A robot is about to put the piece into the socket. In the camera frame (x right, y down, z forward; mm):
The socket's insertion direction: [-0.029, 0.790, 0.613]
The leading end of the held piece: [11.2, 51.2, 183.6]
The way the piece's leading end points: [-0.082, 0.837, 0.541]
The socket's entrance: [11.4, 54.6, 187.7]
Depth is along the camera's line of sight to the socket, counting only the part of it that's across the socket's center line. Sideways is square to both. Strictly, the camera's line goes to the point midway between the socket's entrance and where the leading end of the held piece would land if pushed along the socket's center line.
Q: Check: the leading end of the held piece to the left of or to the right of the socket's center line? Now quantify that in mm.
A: 0.1 mm left
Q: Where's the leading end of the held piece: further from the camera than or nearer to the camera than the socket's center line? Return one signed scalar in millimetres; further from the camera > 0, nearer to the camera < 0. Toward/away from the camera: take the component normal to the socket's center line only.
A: -1.2
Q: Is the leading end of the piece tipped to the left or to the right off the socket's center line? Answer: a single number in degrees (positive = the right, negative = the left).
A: -2
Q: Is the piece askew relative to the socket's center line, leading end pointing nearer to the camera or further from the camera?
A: Nearer
